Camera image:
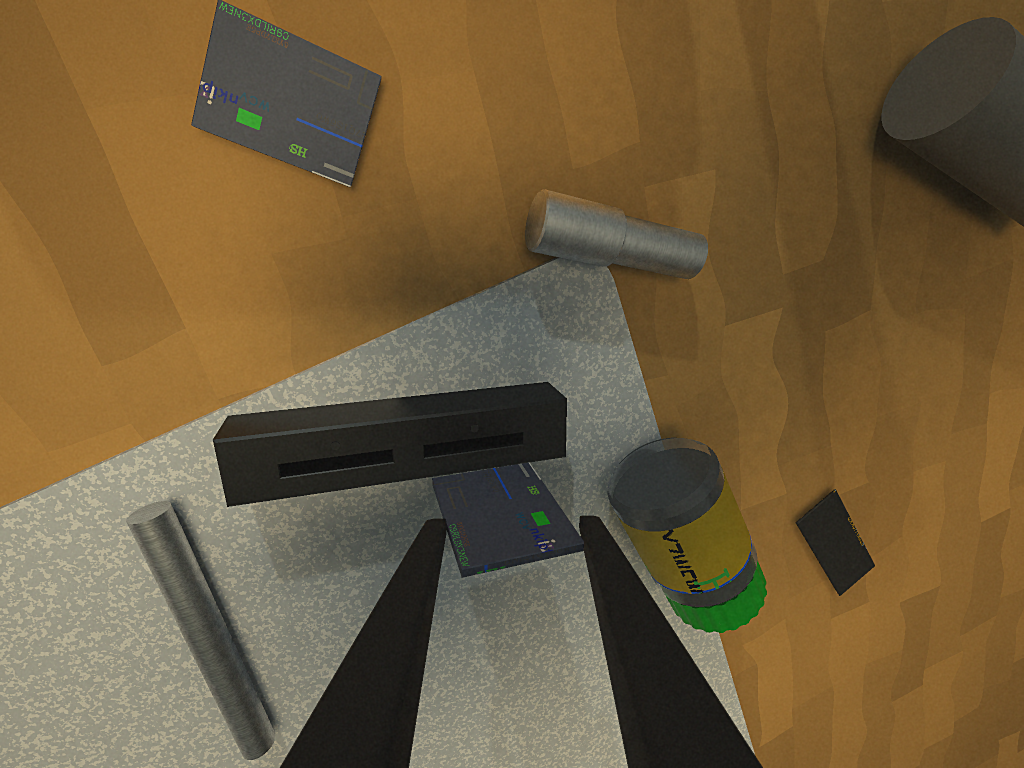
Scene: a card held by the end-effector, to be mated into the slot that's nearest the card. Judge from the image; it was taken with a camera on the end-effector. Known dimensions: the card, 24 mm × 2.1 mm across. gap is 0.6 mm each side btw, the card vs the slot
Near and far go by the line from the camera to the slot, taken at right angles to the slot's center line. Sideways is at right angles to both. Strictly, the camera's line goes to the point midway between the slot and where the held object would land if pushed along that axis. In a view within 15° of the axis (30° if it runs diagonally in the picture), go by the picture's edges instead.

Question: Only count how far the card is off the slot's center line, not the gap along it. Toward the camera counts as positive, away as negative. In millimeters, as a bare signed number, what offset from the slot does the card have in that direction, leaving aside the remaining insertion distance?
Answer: -4.0
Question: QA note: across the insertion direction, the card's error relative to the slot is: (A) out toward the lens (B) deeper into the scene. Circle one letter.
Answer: B
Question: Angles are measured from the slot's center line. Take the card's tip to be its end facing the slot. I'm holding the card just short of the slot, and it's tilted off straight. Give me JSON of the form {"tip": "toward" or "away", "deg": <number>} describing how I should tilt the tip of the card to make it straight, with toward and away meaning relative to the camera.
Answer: {"tip": "away", "deg": 3}
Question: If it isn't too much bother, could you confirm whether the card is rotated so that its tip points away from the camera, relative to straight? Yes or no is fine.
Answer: No
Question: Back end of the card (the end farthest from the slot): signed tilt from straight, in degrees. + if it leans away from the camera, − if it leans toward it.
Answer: 3°
